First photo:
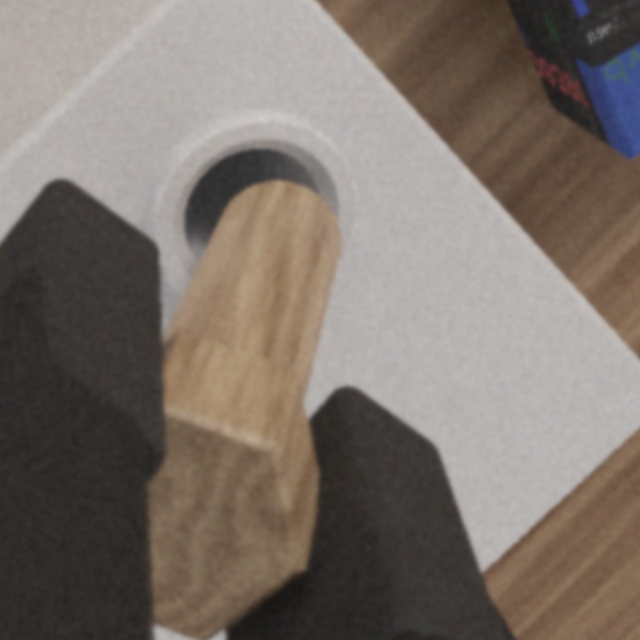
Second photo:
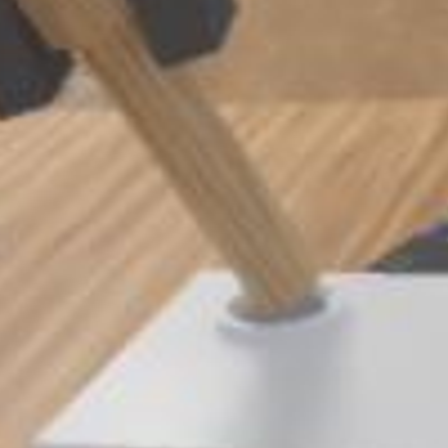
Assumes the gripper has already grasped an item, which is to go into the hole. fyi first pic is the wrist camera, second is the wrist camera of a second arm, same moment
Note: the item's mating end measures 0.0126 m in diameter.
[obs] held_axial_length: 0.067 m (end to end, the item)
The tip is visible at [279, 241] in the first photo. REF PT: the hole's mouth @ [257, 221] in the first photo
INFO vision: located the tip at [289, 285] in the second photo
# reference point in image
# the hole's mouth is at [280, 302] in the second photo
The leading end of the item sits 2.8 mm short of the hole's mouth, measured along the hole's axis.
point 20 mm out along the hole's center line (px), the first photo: [323, 299]
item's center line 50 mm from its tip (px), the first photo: [211, 428]
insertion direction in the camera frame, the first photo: [-0.24, -0.34, 0.91]
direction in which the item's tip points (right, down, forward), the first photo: [0.18, -0.25, 0.95]
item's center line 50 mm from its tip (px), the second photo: [114, 33]
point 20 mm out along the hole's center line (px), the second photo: [263, 184]
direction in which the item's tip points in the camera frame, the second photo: [0.53, 0.73, 0.44]
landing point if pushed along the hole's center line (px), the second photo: [291, 301]
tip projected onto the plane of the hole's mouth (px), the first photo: [270, 231]

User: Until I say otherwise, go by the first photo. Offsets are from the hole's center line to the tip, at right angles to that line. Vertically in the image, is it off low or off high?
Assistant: Low

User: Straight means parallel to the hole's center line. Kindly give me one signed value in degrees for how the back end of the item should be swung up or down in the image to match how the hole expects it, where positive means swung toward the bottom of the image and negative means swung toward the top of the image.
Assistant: +5.6°

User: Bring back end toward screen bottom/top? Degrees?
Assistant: Toward screen bottom, 5.6°

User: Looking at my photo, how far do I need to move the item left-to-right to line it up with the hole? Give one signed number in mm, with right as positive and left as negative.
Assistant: -1.5 mm

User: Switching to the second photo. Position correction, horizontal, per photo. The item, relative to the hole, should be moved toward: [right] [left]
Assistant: Left

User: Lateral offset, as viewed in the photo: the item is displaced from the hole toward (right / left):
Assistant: Right
